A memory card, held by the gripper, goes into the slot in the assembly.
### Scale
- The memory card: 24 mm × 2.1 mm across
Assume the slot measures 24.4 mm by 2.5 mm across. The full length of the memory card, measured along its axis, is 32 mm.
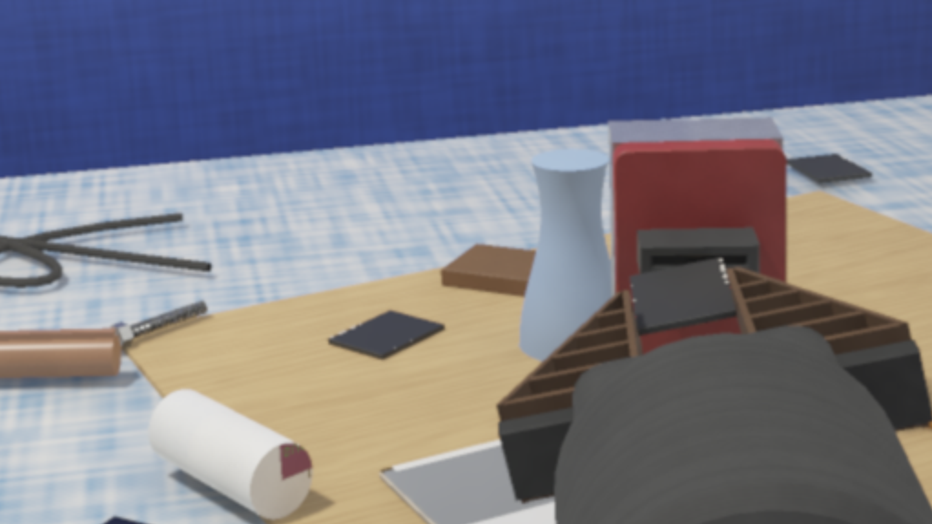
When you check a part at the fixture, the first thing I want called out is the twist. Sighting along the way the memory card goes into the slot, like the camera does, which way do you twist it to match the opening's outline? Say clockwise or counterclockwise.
clockwise
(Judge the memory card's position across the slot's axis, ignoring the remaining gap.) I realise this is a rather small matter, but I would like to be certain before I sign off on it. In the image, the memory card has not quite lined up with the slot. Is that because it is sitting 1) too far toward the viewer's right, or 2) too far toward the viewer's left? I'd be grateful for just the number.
2
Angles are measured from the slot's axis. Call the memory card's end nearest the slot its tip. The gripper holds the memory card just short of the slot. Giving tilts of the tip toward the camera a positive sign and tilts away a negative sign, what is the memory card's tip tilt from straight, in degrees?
+4°
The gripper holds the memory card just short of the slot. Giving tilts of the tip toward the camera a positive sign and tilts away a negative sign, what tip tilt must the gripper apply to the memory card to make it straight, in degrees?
-4°
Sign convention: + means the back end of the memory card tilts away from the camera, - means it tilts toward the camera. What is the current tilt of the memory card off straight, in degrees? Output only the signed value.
+4
